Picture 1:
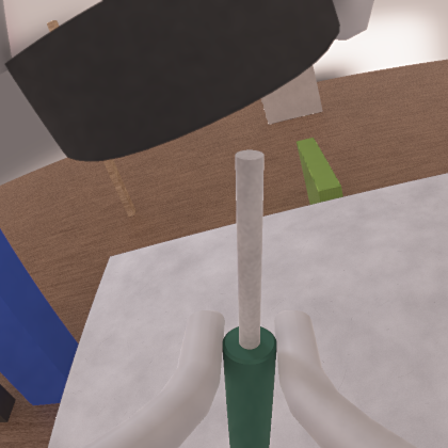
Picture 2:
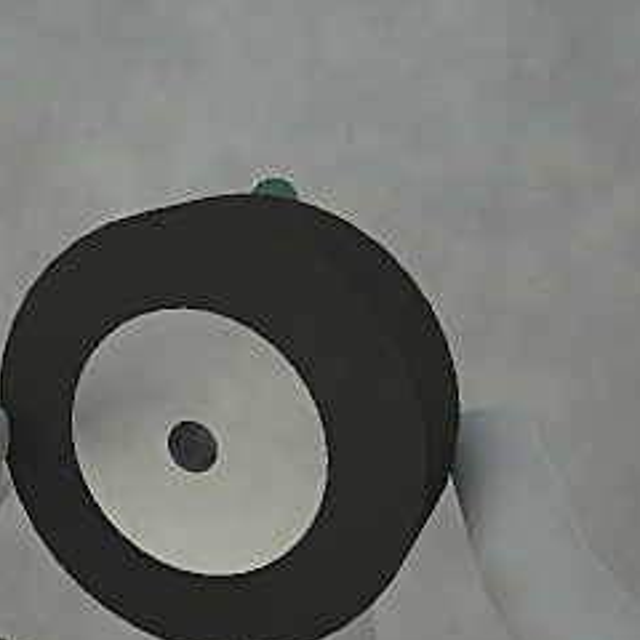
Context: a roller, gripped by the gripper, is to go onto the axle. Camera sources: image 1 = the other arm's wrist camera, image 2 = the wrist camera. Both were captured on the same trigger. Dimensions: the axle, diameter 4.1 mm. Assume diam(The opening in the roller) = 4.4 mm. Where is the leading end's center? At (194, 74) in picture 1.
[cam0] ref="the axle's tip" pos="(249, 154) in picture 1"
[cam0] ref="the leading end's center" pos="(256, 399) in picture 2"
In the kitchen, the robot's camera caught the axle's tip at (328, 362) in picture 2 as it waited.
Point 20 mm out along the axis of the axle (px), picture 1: (249, 13)
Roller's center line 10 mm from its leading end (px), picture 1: (160, 5)
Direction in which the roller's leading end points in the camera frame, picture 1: [0.36, 0.66, 0.66]
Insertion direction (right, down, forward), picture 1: [0.00, 0.82, 0.57]
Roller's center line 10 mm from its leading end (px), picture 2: (211, 432)
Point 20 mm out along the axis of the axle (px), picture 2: (350, 428)
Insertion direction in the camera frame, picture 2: [-0.02, -0.21, 0.98]
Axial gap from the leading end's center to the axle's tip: 12.4 mm
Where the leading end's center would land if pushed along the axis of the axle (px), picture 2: (253, 361)
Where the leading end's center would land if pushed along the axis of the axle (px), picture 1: (199, 163)
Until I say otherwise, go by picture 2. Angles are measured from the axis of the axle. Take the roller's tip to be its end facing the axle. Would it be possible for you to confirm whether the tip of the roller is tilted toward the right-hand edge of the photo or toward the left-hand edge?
It is tilted toward the right-hand edge.
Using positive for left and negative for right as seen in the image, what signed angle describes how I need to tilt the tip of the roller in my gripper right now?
22.5°
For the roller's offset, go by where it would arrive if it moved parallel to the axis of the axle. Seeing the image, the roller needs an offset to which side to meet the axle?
The right
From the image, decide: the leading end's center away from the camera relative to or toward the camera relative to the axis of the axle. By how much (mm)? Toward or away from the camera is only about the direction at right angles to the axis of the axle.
1.7 mm toward
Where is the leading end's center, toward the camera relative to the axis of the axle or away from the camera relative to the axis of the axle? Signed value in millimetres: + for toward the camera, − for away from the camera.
1.7
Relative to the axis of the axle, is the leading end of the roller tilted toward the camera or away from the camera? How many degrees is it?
6.0 degrees away
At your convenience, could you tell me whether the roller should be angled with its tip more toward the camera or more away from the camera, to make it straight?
Toward
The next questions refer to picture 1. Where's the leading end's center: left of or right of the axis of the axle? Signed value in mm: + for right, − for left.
-7.1
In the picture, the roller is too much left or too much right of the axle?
Too much left
